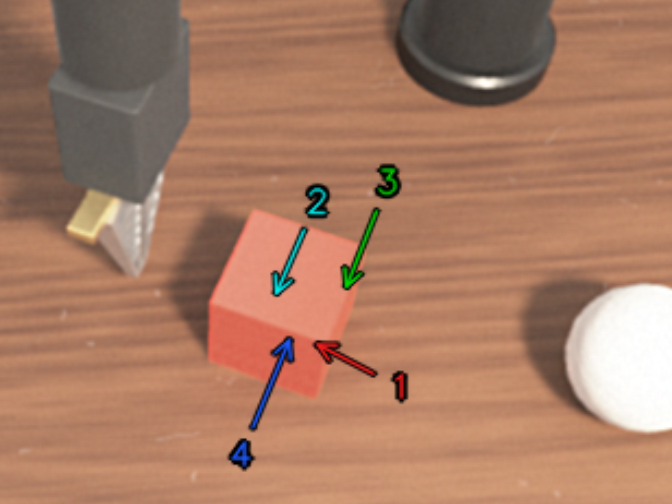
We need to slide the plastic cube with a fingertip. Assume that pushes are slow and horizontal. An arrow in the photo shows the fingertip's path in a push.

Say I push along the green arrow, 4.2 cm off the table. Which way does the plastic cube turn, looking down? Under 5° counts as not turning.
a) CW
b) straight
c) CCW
a

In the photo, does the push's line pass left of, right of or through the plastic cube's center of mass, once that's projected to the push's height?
Right of it

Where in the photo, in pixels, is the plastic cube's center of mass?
[285, 305]

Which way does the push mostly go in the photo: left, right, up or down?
down

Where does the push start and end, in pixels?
From [376, 210] to [346, 286]
